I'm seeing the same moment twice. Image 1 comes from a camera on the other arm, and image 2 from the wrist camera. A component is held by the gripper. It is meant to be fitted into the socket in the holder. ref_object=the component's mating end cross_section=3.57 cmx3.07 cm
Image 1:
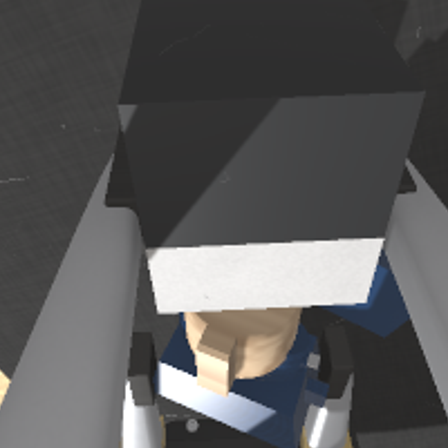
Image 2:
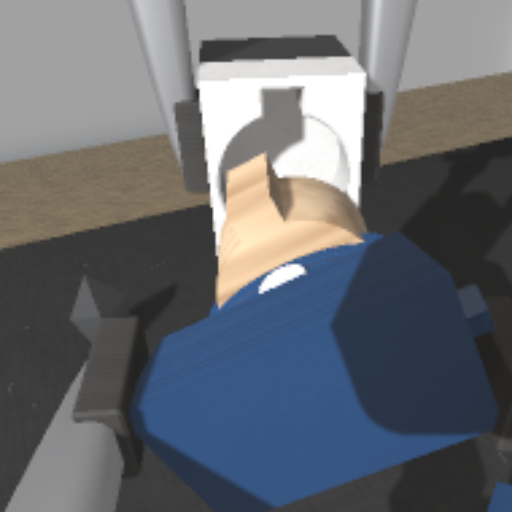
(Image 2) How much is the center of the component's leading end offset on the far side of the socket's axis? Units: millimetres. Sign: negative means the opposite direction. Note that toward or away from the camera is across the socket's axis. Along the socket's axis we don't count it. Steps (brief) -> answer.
Image 2: leading end at (293, 244), socket at (286, 183)
Image 1: leading end at (243, 282), socket at (250, 214)
Let g be the gap along the axis, d the offset away from image 2's camera, and s the offset to the right in image 2
s ≈ -1.7 mm
In image 2 it looks 12.2 mm out along the axis: 0.38 g + 0.92 d + 0.01 s = 12.2
In image 1 it looks 17.2 mm out along the axis: 0.69 g - 0.72 d + 0.07 s = 17.2
Solving: g = 27.2 mm, d = 2.0 mm
Final answer: 2.0

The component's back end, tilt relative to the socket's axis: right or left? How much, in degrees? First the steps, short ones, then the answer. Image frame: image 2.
Leading end at (293, 244)
50 mm back along its center line: (318, 414)
If it were straight, that would be at (330, 406)
The difference has a component of 13.0 px left
At about 6.91 px/mm, that's 13.0 / 6.91 = 1.9 mm
Its back end leans asin(1.9 / 50) = 2° that way, so its leading end points right
Final answer: 2° left

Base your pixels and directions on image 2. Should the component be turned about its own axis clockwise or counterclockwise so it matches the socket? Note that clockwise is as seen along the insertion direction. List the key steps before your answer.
Across its leading end, its midline runs from (232, 273) to (356, 214)
Matched to the socket, that would run from (223, 248) to (361, 241)
So it's rolled about 25° counterclockwise
Final answer: clockwise

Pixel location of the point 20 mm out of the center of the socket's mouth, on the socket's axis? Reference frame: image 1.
(249, 272)

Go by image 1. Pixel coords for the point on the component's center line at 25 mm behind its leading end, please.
(240, 333)

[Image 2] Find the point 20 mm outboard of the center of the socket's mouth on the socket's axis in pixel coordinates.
(295, 219)

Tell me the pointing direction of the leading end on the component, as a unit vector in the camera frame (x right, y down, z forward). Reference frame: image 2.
[-0.08, -0.66, 0.75]

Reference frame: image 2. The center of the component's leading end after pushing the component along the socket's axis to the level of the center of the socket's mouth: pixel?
(281, 193)

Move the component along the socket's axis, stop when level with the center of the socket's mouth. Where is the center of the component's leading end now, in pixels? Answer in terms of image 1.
(244, 207)

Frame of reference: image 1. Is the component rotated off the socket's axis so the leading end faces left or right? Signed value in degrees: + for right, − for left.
2

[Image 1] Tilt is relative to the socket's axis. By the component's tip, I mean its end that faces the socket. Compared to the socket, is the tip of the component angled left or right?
Right.
